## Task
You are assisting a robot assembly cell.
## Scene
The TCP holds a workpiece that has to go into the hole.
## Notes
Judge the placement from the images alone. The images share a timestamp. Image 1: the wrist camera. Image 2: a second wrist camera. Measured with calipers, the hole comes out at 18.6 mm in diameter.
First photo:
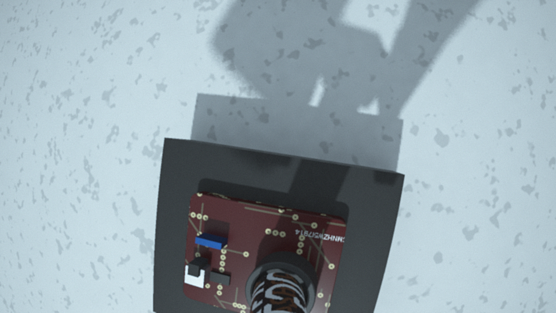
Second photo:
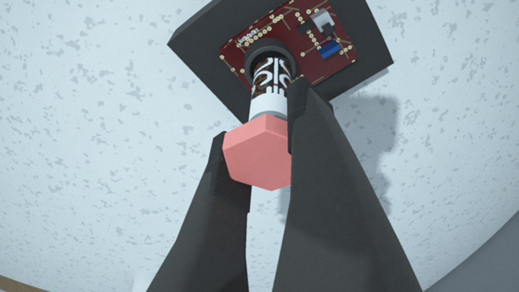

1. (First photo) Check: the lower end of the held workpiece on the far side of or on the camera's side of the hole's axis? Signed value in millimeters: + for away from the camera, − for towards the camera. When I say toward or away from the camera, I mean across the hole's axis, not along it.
-1

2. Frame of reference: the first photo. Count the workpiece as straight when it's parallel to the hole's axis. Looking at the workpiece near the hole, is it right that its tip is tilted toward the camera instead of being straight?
No

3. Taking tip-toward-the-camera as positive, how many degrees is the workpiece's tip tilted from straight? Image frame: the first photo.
-4 degrees

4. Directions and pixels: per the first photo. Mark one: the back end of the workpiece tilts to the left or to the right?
right

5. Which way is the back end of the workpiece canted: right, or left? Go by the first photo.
It's canted right.
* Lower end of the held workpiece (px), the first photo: x=278, y=294
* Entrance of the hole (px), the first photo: x=279, y=295
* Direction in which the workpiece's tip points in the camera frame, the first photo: [0.00, 0.00, 1.00]
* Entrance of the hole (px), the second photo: x=270, y=70
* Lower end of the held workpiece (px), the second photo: x=272, y=73
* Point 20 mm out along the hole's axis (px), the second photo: x=275, y=92
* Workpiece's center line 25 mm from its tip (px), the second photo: x=271, y=109
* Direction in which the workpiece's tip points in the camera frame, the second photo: [0.06, -0.74, 0.67]
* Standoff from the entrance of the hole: 2 mm
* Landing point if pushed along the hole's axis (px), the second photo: x=272, y=71
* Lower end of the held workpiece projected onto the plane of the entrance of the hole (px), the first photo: x=279, y=292
